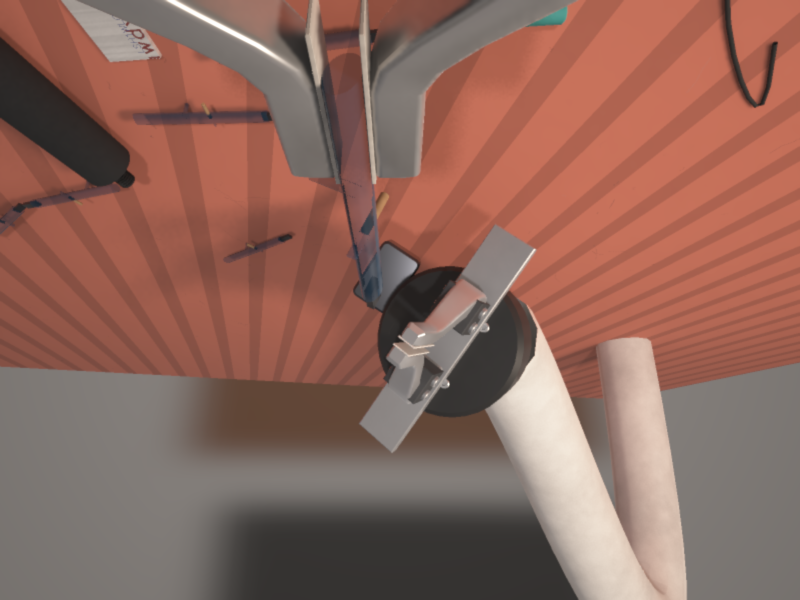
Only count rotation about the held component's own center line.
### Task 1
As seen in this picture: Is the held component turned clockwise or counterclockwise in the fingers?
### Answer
clockwise
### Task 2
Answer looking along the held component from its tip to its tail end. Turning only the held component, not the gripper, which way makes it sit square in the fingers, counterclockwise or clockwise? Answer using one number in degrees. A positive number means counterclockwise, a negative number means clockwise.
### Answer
-24
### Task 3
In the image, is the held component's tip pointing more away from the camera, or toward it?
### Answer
away
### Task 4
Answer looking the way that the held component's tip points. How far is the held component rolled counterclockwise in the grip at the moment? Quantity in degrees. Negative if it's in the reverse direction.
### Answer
-24
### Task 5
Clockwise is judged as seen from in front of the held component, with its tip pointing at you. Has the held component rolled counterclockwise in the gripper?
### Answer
yes
